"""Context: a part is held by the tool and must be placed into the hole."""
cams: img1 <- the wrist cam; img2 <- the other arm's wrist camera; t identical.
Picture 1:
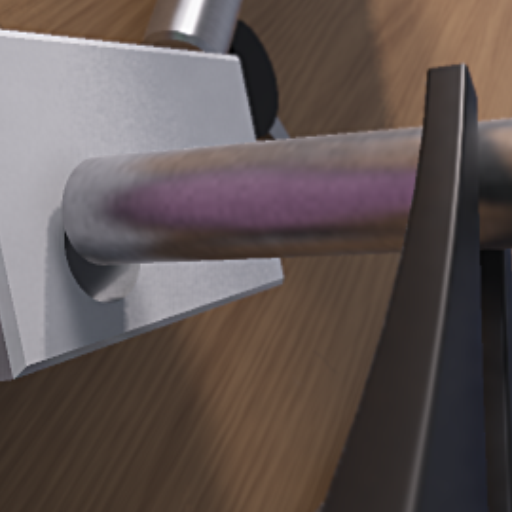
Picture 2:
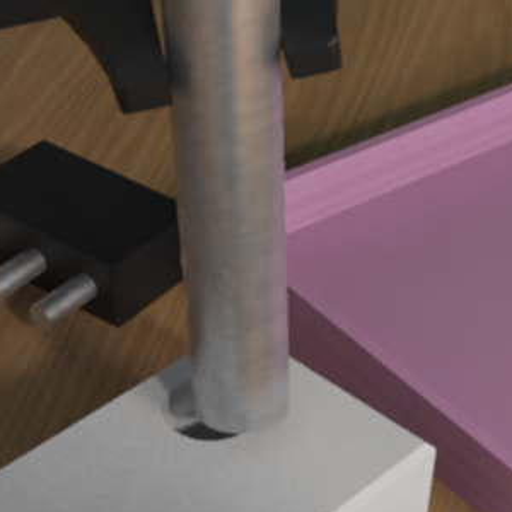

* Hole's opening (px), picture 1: (104, 248)
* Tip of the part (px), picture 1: (103, 210)
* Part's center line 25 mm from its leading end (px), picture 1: (278, 199)
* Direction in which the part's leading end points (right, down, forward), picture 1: [-0.93, 0.06, 0.35]
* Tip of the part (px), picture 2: (242, 405)
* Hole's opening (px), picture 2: (210, 408)
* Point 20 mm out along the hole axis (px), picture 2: (206, 290)
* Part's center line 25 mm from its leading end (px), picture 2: (233, 240)
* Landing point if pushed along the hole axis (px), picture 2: (242, 418)
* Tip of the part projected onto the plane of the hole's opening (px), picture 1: (87, 213)

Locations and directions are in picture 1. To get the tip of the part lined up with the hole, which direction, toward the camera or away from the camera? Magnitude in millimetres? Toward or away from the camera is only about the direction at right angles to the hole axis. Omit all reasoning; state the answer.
Away, 1.6 mm

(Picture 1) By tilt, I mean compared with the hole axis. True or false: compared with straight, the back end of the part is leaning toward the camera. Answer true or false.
true

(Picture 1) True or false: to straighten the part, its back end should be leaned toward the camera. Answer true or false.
false

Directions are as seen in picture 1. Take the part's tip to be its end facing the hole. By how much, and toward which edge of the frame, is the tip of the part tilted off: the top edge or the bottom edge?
6° toward the top edge

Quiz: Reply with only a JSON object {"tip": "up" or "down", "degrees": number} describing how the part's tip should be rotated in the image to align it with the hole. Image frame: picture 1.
{"tip": "down", "degrees": 6}

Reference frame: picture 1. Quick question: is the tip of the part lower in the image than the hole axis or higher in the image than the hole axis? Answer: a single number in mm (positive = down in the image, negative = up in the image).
-4.7

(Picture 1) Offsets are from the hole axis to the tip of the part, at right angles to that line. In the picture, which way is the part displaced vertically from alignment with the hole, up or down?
Up
